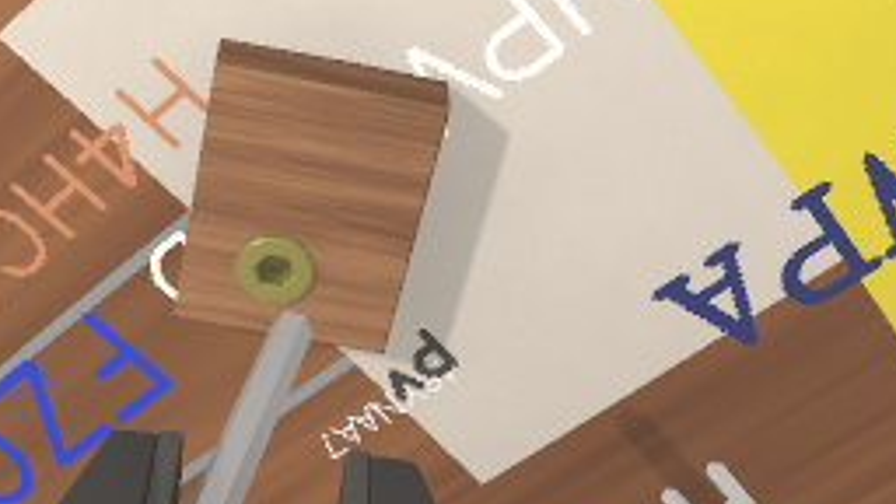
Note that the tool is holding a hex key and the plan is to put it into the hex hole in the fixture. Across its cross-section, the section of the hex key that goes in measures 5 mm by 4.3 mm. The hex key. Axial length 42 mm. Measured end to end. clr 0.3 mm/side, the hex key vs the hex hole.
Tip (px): (293, 326)
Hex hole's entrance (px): (274, 272)
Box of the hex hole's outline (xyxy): [255, 257, 292, 287]
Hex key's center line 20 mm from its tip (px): (248, 429)
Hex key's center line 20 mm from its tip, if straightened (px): (283, 433)
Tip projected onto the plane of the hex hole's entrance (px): (307, 174)
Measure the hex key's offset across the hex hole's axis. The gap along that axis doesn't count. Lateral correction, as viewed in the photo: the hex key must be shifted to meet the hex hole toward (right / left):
Left
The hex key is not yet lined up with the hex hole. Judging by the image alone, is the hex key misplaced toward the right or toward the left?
Toward the right
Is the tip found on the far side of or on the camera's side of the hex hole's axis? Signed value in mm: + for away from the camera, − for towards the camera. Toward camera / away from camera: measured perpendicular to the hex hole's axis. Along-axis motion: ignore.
-16.9
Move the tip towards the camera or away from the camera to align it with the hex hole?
Away
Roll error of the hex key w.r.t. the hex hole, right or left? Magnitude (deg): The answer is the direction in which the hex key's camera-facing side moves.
Can't tell exactly from this view: probably between 15.0° left and 14.0° right. A closer look or another angle would help.
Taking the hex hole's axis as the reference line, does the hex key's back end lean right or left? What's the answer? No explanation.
Left
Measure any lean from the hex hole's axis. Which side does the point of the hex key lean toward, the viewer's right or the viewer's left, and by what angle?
The viewer's right, 11.0°
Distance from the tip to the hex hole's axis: 17.2 mm
